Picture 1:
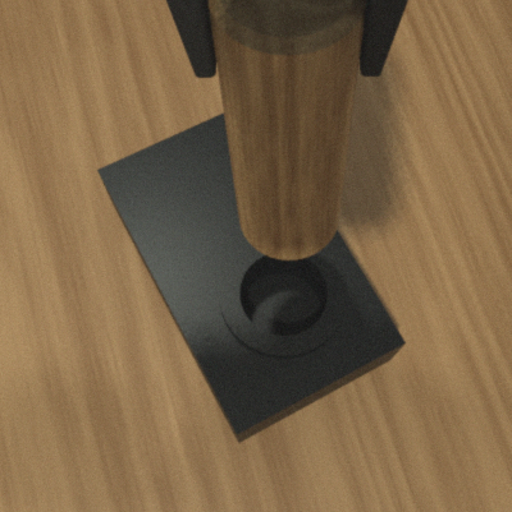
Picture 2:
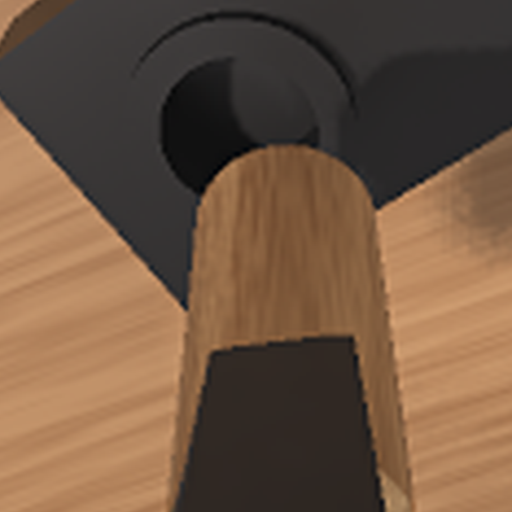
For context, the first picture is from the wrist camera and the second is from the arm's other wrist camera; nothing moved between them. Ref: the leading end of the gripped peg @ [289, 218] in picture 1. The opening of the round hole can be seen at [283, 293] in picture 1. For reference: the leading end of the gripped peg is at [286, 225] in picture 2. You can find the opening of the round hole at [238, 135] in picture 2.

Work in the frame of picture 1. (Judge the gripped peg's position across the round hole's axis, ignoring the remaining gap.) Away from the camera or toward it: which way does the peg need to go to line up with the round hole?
toward
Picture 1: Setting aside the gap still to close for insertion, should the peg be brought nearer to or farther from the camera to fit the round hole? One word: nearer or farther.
nearer
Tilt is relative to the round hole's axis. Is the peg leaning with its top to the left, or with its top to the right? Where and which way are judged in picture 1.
Top to the left
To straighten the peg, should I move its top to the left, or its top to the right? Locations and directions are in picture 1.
Top to the right
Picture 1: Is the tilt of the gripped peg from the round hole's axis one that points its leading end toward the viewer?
yes
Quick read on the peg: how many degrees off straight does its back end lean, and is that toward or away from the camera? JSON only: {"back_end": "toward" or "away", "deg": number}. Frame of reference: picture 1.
{"back_end": "away", "deg": 5}
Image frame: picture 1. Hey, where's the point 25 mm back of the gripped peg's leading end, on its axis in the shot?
[288, 160]
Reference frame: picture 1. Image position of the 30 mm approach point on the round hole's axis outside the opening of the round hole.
[288, 255]
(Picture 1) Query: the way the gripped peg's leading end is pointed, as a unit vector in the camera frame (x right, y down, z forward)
[0.00, 0.37, 0.93]
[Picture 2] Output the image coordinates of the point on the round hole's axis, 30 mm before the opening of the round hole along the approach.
[215, 232]
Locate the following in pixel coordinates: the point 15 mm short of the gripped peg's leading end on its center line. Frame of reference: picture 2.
[286, 277]
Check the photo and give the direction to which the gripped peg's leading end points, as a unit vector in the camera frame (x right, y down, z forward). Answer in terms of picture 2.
[0.01, -0.58, 0.82]
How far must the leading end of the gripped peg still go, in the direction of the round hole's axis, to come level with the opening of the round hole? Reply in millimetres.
29.7 mm
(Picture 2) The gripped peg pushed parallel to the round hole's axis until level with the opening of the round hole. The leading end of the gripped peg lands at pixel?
[301, 129]
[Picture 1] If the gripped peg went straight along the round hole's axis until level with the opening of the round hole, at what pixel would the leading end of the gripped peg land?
[284, 260]
